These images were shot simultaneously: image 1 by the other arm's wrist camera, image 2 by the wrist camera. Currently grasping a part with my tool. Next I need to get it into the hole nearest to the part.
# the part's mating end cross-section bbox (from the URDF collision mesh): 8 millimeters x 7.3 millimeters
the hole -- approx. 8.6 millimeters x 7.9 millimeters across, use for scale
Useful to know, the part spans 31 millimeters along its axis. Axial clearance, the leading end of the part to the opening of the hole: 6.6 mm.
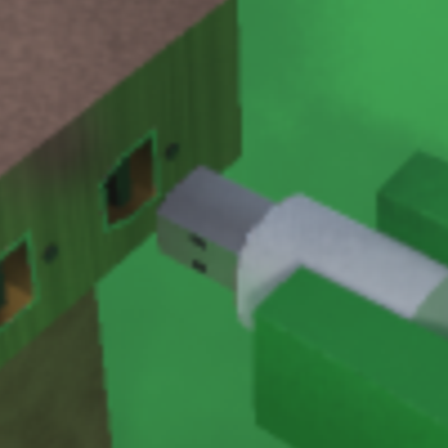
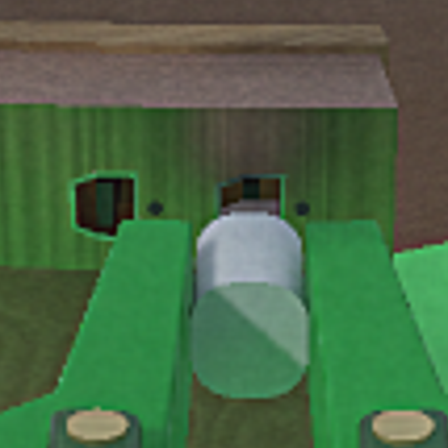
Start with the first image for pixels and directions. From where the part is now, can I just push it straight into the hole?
Yes. It's lined up and straight, so guide it straight in.
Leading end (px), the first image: (177, 211)
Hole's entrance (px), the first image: (129, 184)
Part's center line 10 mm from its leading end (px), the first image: (254, 251)
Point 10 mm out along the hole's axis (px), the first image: (204, 223)
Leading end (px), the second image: (249, 228)
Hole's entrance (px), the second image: (250, 208)
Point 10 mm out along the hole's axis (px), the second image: (250, 237)
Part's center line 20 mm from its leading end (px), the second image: (249, 295)
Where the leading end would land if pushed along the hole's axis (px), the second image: (249, 209)
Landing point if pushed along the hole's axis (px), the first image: (128, 186)
